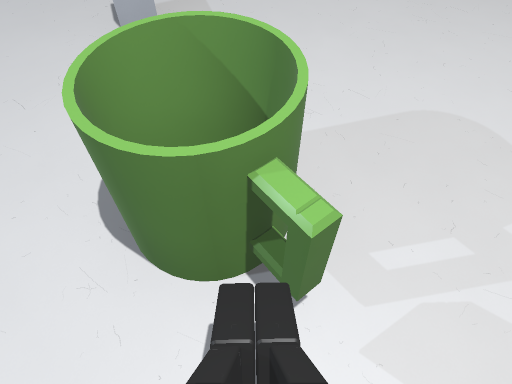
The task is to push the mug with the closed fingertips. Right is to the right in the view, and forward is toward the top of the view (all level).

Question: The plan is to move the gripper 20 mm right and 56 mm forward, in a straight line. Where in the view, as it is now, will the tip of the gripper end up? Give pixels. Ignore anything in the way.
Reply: [307, 173]

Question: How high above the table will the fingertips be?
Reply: 42 mm

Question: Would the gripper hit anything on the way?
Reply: Yes
